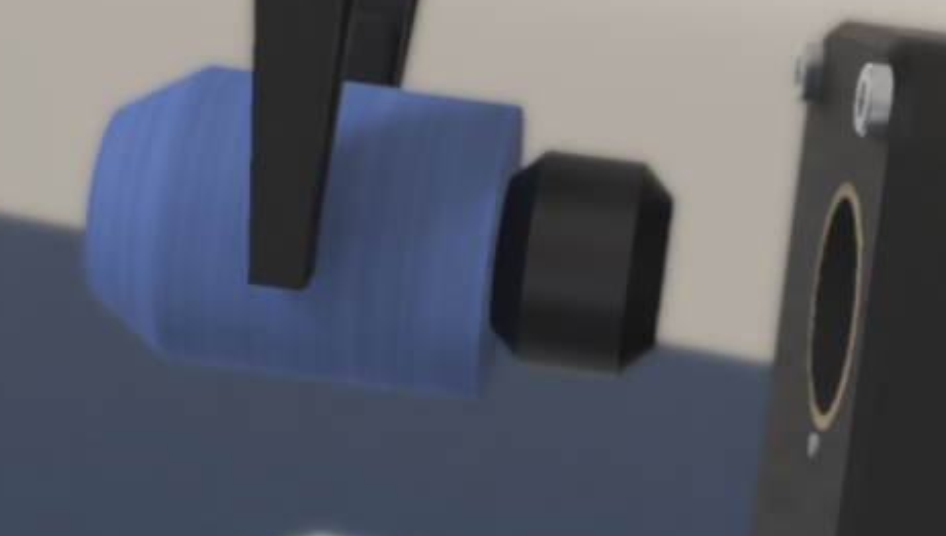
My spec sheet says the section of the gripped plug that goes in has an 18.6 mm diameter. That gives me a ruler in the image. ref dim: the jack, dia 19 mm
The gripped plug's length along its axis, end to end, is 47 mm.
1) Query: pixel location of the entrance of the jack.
[834, 305]

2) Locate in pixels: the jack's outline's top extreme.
[845, 196]

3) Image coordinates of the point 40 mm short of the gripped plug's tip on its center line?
[198, 212]

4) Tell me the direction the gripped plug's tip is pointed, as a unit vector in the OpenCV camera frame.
[0.99, 0.13, -0.01]

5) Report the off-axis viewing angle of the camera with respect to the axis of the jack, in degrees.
79°

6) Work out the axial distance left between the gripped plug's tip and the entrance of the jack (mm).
14.9 mm

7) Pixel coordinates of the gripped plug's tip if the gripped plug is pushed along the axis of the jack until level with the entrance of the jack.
[837, 292]

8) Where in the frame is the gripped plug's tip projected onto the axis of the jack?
[662, 286]

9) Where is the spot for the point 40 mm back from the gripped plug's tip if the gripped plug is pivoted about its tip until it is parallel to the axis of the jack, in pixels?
[188, 221]

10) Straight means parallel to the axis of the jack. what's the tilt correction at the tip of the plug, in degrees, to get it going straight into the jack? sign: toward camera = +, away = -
-8°

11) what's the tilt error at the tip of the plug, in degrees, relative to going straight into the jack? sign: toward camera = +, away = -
+8°

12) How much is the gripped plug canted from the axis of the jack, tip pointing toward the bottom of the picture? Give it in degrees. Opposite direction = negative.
1

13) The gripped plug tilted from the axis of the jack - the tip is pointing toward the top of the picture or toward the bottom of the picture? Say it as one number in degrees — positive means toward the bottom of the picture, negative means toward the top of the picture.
1
